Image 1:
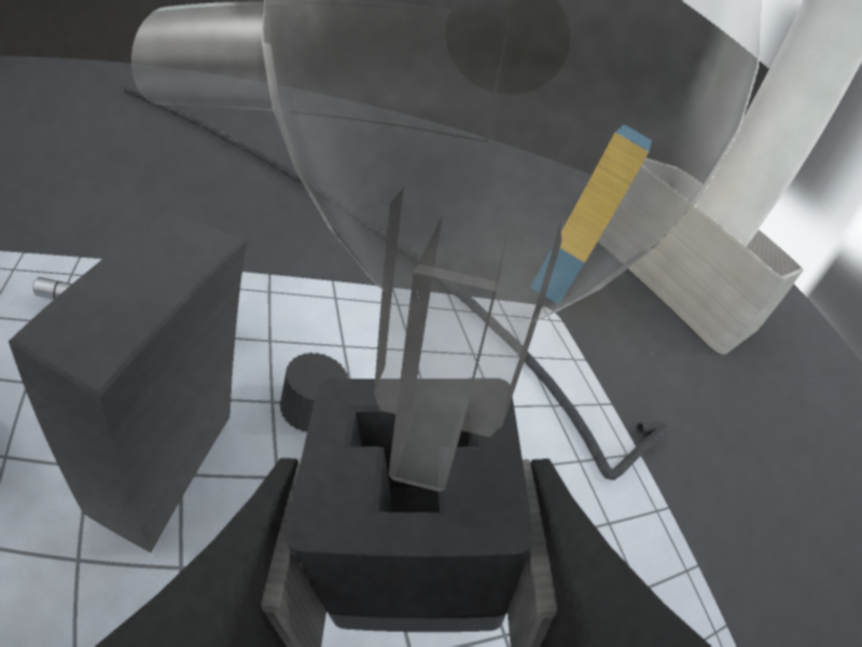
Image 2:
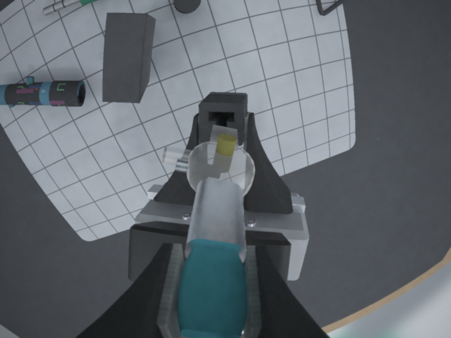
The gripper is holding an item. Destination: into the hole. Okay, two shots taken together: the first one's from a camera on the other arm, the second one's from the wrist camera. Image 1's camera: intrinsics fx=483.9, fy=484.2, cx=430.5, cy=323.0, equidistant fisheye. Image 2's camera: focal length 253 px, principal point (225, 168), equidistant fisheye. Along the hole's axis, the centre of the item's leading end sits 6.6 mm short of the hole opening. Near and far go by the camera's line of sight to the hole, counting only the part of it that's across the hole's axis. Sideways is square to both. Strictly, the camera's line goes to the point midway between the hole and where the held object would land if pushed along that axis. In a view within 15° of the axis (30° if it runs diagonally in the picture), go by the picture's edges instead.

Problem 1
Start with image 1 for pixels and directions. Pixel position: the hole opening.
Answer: (410, 455)

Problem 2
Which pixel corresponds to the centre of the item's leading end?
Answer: (430, 439)

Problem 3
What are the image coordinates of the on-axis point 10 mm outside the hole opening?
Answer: (405, 378)

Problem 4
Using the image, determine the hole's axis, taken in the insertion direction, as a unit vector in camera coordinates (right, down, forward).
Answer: [0.01, 0.80, 0.61]

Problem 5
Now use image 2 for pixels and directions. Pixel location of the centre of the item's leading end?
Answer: (222, 136)

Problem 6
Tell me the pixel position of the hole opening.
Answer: (221, 124)

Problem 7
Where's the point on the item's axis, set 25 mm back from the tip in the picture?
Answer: (221, 163)

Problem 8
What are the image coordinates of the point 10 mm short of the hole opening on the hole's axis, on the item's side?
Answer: (217, 132)

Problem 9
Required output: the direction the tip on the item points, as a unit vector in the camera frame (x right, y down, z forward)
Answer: [0.02, -0.49, 0.87]

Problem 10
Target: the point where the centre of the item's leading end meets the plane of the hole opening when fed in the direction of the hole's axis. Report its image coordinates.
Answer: (225, 131)

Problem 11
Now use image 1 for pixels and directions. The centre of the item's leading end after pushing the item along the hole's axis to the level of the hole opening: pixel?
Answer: (431, 485)

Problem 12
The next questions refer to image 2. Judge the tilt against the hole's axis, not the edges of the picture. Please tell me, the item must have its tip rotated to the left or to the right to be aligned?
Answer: To the right.

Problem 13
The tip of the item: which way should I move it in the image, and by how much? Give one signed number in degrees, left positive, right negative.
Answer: -7.3°

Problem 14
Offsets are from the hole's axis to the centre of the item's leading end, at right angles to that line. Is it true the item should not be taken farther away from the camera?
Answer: Yes

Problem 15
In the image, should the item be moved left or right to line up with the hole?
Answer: Left

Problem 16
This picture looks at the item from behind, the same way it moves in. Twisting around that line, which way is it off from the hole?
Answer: Clockwise.

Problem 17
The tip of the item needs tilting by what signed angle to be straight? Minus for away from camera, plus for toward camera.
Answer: +3.7°

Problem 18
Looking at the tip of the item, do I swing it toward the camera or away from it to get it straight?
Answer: Toward

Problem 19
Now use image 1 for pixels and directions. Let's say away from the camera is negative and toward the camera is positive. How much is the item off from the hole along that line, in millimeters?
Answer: +4 mm

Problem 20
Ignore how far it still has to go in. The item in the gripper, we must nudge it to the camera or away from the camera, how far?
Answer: Away from the camera, 4 mm.
